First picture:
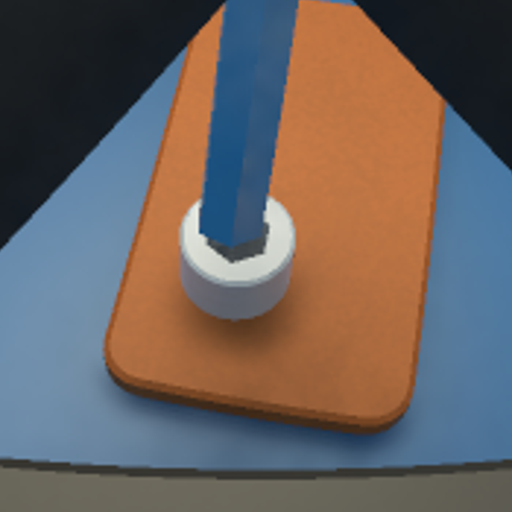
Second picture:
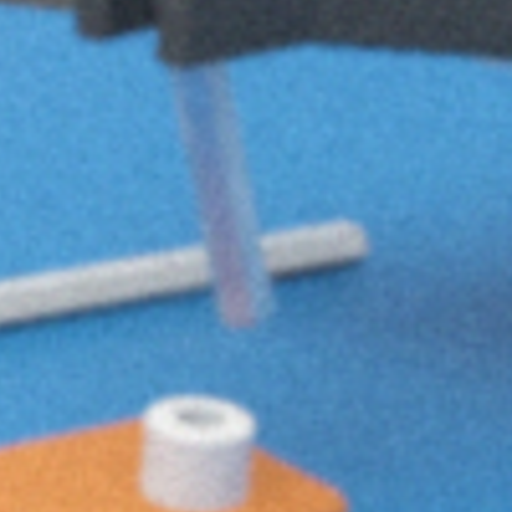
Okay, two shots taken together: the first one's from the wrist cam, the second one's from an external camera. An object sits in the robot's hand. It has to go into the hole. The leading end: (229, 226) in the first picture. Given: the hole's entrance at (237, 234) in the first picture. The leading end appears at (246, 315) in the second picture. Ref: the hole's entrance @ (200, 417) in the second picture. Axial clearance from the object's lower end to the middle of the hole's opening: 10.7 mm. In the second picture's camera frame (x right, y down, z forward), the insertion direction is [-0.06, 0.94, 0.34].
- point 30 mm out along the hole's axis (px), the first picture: (250, 52)
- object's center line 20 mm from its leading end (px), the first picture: (255, 42)
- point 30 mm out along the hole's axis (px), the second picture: (225, 145)
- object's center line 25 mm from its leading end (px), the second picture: (205, 106)
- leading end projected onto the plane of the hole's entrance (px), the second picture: (237, 410)
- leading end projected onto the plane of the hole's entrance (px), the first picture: (226, 278)
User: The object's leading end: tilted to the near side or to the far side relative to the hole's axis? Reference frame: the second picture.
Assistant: far side
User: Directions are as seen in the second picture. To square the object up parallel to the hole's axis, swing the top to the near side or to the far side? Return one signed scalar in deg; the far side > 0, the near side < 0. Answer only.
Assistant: 11
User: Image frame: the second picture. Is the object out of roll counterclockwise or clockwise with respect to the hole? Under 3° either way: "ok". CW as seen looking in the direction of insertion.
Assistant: counterclockwise
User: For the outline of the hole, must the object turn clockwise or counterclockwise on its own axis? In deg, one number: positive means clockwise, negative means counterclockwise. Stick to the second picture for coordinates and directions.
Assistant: 11
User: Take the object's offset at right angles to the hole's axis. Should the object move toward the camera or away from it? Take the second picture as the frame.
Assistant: toward
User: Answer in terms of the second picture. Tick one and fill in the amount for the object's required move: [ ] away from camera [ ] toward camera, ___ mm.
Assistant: Toward camera, 3.1 mm
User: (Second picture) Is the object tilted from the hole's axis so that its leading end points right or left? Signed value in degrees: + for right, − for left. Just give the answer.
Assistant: 14
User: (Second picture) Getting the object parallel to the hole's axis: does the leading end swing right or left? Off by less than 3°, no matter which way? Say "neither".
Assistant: left
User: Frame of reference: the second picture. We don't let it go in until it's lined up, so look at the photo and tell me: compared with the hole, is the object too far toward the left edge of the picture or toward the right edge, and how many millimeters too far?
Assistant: Toward the right edge, 3.8 mm
